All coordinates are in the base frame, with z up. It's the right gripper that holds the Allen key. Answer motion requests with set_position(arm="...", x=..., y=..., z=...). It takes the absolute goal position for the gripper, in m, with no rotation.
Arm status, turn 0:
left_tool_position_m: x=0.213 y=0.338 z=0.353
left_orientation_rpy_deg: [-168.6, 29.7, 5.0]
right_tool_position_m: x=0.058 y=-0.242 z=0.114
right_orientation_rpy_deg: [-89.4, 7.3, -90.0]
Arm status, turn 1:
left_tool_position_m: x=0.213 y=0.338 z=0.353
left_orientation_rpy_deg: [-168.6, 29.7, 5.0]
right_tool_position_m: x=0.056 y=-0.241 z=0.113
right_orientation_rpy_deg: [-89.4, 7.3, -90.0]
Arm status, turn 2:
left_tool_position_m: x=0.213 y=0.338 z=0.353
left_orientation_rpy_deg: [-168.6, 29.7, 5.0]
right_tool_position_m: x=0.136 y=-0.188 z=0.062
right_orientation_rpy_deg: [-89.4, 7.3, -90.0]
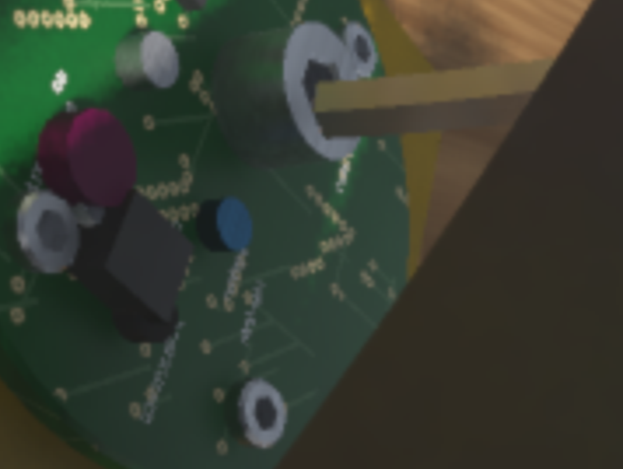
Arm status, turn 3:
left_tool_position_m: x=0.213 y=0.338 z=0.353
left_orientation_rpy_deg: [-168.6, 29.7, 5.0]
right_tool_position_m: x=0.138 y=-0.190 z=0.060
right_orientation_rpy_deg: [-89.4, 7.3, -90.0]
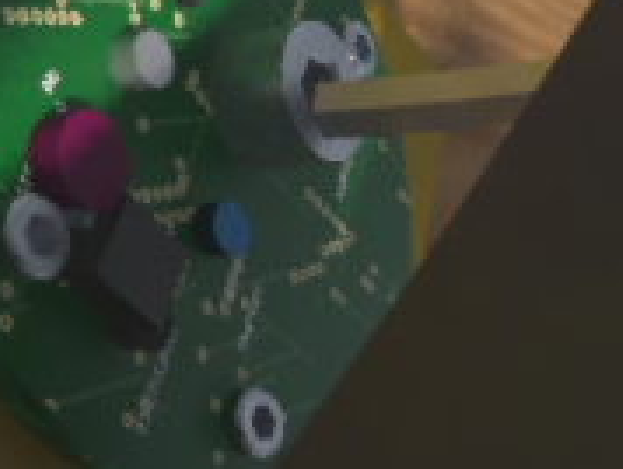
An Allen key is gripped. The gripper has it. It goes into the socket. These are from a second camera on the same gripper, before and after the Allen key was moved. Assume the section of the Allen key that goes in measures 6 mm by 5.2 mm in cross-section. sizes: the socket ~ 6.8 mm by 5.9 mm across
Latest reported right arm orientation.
[-89.4, 7.3, -90.0]
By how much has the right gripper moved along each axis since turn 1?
x=0.082 y=0.051 z=-0.053
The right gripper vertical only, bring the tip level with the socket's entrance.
set_position(arm="right", x=0.138, y=-0.190, z=0.060)
